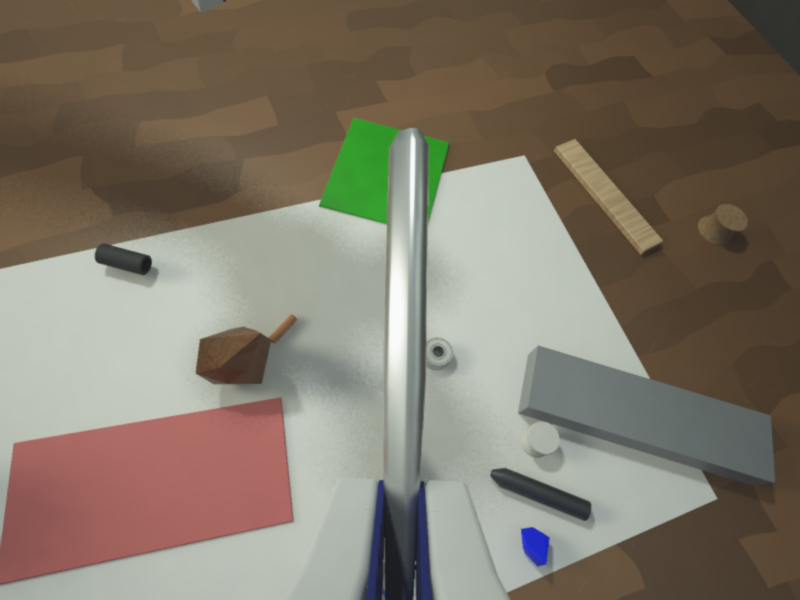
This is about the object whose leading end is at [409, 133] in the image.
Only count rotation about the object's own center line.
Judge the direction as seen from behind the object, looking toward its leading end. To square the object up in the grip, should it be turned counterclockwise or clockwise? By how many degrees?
clockwise, 27 degrees
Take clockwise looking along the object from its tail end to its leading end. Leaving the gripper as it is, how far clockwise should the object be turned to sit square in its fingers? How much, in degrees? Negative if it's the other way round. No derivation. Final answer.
27
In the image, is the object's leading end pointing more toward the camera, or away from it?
away
